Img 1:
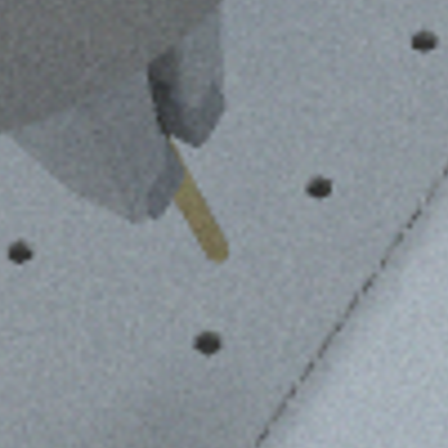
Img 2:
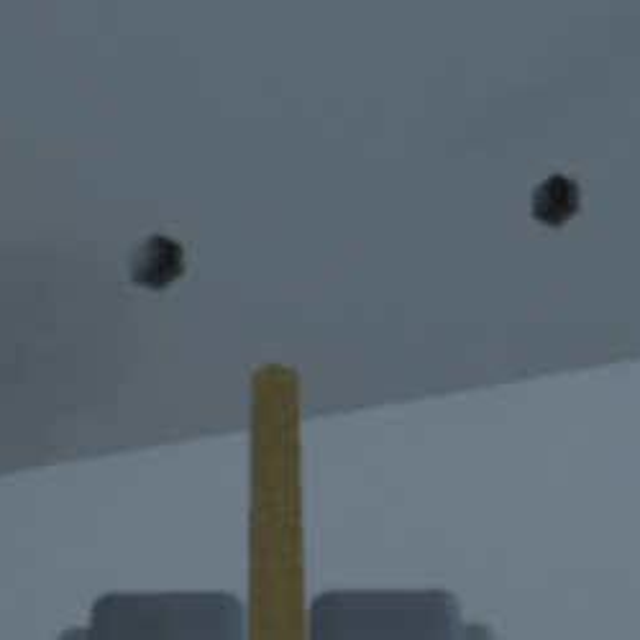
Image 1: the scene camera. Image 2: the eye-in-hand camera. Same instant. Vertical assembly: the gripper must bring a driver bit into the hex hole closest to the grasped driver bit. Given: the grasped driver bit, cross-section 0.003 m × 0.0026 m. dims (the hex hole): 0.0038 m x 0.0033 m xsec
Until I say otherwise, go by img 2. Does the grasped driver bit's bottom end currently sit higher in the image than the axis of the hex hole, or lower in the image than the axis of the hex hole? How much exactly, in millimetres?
1.0 mm lower
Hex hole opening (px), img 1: (208, 342)
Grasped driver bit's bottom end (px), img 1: (218, 252)
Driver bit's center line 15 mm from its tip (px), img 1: (194, 208)
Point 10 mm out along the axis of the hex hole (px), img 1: (205, 295)
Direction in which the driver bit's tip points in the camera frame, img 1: [0.22, 0.20, 0.95]
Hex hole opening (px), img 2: (157, 263)
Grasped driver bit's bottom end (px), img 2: (274, 384)
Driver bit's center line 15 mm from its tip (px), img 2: (275, 517)
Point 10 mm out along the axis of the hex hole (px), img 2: (203, 323)
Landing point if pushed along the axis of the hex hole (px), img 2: (187, 274)
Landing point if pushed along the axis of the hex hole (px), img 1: (223, 334)
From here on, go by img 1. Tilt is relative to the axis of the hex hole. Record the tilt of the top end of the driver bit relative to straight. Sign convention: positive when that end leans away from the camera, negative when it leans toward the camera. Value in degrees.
-16°
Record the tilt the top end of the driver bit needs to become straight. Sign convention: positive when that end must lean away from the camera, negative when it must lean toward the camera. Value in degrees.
16°
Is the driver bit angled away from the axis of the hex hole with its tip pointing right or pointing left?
Right
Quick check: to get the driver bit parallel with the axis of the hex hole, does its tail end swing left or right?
Right
